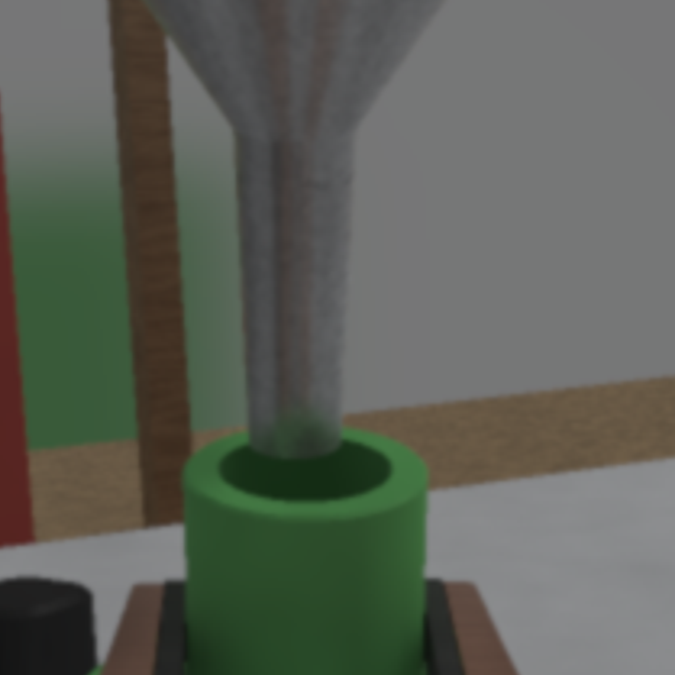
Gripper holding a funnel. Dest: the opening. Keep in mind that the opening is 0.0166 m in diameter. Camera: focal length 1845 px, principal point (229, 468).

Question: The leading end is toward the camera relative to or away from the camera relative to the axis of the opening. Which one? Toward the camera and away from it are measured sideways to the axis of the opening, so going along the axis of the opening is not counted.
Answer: Away

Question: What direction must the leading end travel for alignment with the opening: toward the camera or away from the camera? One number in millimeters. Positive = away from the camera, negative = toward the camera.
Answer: -4.2

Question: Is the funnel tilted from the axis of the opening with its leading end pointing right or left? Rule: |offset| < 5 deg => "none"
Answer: none
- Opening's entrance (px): (305, 467)
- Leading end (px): (294, 440)
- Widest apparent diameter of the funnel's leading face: 93 px
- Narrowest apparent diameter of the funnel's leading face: 34 px
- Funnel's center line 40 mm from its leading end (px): (295, 20)
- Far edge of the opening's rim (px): (305, 435)
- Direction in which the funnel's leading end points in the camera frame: [0.01, 0.92, 0.38]
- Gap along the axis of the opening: 1.0 mm
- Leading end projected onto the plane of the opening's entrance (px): (294, 450)
